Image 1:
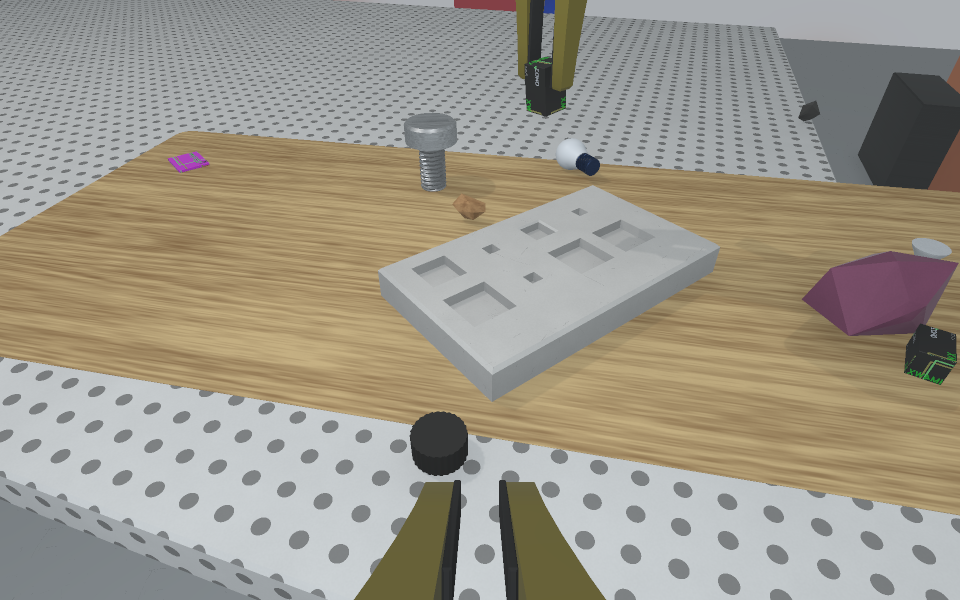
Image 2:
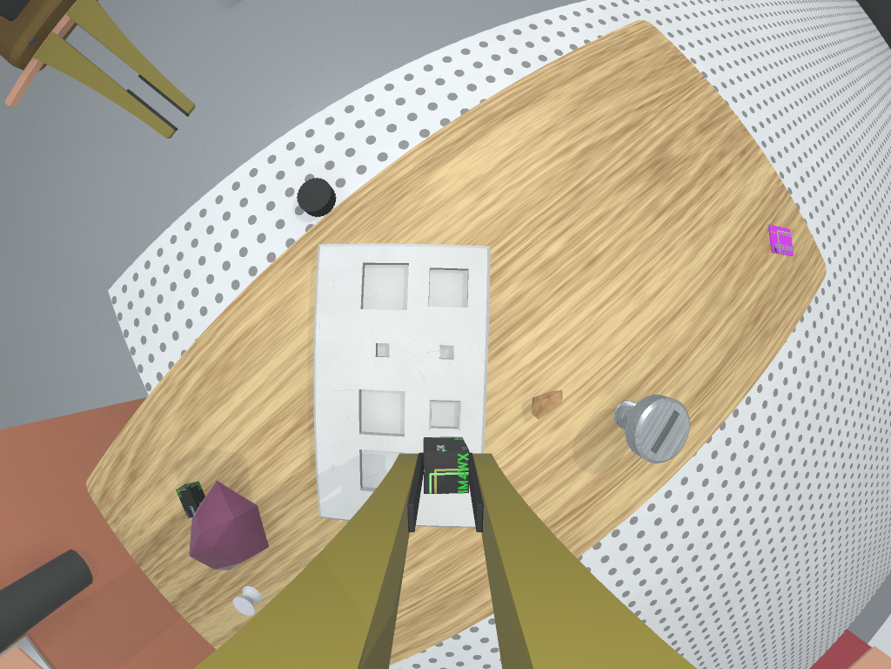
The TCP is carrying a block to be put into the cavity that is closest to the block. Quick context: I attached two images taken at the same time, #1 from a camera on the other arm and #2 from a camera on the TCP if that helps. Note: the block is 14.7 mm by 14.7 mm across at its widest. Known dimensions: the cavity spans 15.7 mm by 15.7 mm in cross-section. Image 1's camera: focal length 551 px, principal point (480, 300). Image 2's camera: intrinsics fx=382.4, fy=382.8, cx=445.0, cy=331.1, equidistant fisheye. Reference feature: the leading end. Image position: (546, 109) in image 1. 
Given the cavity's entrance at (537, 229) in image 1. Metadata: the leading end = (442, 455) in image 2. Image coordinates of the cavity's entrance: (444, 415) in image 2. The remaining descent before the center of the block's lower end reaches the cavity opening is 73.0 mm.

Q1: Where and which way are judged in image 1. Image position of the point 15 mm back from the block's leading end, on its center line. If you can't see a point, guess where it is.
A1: (545, 80)
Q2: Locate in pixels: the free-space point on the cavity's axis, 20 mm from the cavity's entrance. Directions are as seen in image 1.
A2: (539, 199)
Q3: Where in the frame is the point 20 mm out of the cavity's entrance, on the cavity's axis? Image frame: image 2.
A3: (444, 424)
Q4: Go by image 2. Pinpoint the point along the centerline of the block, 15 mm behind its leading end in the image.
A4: (445, 465)
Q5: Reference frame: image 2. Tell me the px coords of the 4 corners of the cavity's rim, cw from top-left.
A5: (431, 401), (459, 402), (458, 429), (430, 428)
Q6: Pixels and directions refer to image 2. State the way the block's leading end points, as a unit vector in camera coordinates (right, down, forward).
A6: [-0.05, 0.08, 1.00]
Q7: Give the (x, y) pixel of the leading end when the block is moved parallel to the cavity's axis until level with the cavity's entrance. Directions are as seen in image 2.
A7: (443, 414)
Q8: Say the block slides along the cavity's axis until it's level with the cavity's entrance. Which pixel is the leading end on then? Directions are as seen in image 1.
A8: (537, 230)
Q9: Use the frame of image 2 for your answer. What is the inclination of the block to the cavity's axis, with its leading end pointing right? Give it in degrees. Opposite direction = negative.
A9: -3
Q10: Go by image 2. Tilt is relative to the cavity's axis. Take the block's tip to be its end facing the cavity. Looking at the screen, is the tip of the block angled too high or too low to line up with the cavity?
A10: Too low
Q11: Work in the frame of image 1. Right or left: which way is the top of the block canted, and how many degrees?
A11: Left, 6 degrees
